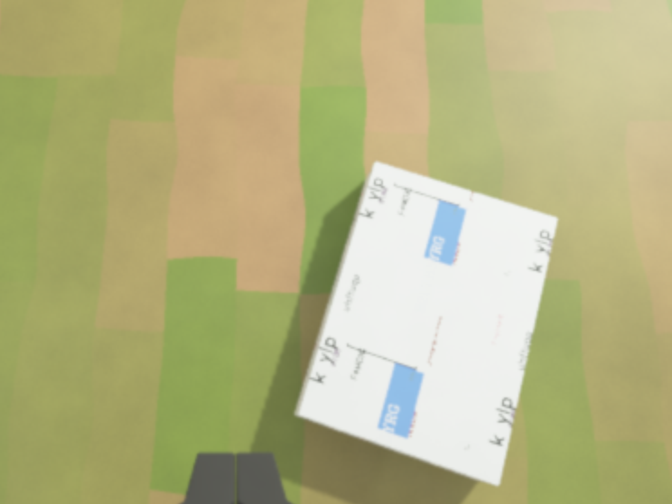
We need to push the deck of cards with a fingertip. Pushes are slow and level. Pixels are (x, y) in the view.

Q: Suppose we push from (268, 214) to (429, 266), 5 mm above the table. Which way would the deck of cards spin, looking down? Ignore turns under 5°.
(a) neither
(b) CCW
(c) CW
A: c
